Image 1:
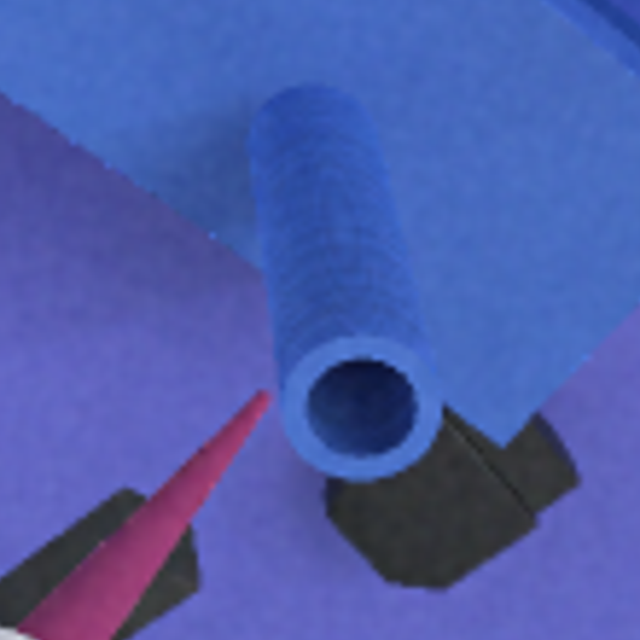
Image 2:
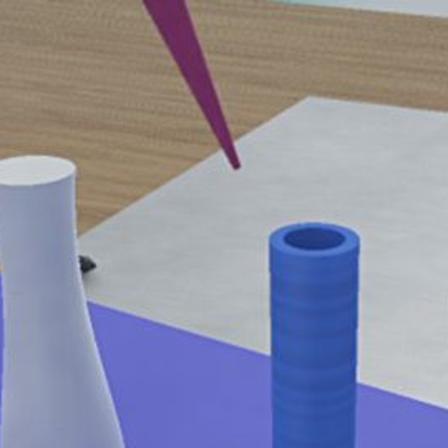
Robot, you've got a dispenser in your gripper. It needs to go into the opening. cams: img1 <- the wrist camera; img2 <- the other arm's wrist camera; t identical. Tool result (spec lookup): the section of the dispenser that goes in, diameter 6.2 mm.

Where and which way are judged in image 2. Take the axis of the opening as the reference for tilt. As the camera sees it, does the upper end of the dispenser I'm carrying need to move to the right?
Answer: Yes
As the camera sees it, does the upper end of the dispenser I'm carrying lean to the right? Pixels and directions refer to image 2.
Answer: No
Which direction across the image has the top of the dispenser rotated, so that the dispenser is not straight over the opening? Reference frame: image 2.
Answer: Left
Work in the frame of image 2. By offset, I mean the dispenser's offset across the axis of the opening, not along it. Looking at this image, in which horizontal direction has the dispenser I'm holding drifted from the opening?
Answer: To the left.
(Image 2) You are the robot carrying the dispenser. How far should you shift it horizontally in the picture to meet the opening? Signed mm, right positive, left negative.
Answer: +11 mm
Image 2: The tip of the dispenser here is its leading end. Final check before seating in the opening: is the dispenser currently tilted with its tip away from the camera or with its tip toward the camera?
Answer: It is tilted with its tip 23° away from the camera.
